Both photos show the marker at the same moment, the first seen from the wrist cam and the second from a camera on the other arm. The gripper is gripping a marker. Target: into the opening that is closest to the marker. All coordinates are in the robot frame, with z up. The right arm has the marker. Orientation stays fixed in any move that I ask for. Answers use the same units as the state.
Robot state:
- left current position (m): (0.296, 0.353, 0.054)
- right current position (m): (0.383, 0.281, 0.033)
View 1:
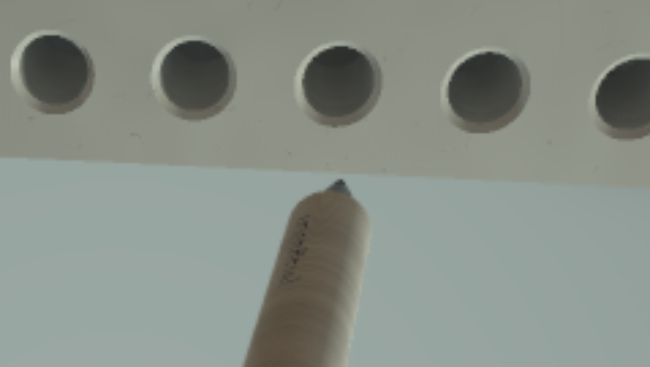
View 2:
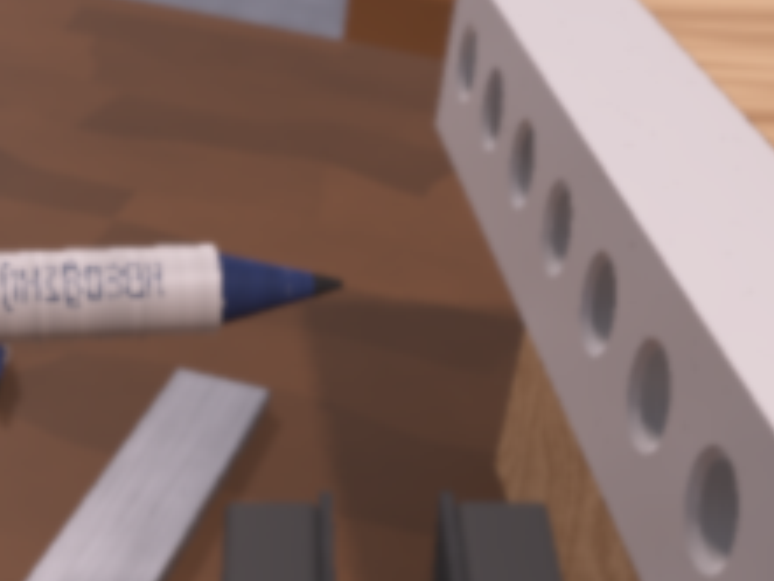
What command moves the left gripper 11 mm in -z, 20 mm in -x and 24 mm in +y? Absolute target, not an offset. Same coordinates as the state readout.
(0.276, 0.377, 0.043)
